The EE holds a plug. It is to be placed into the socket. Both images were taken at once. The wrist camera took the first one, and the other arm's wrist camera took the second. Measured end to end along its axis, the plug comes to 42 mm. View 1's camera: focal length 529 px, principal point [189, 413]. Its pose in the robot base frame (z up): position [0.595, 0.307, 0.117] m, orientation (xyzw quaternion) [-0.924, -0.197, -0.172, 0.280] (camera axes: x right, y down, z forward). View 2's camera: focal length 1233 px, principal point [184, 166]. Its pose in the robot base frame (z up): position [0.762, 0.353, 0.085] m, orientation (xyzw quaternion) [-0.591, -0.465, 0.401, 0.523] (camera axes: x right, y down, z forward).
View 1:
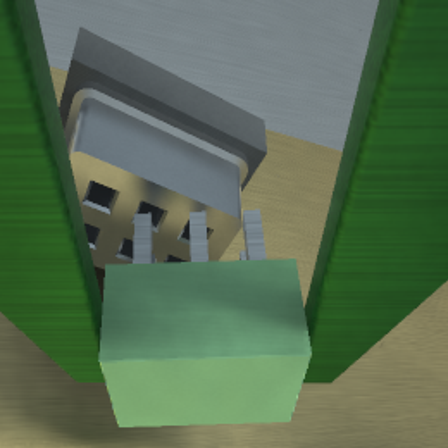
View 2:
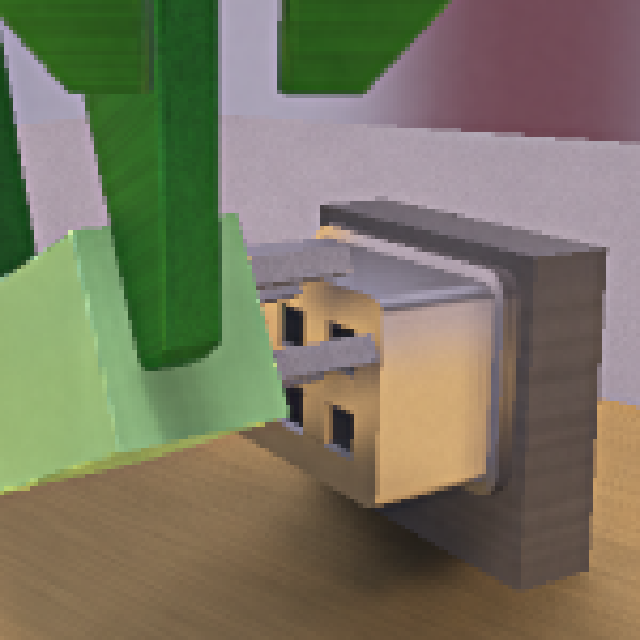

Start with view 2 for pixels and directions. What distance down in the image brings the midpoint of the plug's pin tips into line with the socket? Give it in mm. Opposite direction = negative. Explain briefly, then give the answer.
Tip at [303, 326], socket at [291, 367]
Gap along the axis ≈ 5.8 mm
Pushed straight in, it lands at [336, 321]
Its miss has a component of 38.9 px up in the image
Scale that way ≈ 6.91 px/mm
Offset = 38.9 / 6.91 = 5.6 mm
Answer: 5.6
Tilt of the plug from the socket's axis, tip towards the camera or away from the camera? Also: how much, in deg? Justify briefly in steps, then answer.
Tip at [303, 326]
30 mm back along its center line: [117, 358]
If it were straight, that would be at [111, 354]
The difference has a component of 5.3 px towards the camera
At about 3.41 px/mm, that's 5.3 / 3.41 = 1.6 mm
Its tail end leans asin(1.6 / 30) = 3° that way, so its tip points away from the camera
Answer: away, 3 deg
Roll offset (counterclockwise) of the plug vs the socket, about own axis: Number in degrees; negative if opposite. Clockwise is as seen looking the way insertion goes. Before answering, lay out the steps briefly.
Across its tip, its midline runs from [288, 272] to [317, 380]
Matched to the socket, that would run from [304, 271] to [302, 380]
So it's rolled about 26° counterclockwise
Answer: 26
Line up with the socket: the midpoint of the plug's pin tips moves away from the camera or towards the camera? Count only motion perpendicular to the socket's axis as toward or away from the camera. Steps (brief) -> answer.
View 2: tip at [303, 326], socket at [291, 367]
View 1: tip at [197, 238], socket at [140, 235]
Let g be the gap along the axis, d the offset away from view 2's camera, and s the offset downward in view 2
s ≈ -5.6 mm
In view 2 it looks -2.7 mm out along the axis: 0.83 g + 0.55 d + 0.01 s = -2.7
In view 1 it looks 13.2 mm across the axis (right is positive): -1.0 d + 0.05 s = 13.2
Solving: g = 5.7 mm, d = -13.5 mm
Answer: away
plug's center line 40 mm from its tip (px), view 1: [204, 384]
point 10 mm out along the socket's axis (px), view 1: [137, 264]
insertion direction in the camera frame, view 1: [0.02, -0.86, 0.51]
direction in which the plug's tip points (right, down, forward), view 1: [-0.03, -0.87, 0.48]
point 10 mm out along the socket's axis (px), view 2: [235, 377]
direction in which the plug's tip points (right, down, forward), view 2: [0.84, -0.07, 0.54]
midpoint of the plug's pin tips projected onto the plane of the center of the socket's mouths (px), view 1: [197, 222]
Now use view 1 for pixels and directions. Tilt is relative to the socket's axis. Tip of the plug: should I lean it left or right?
Right.
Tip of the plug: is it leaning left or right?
Left.
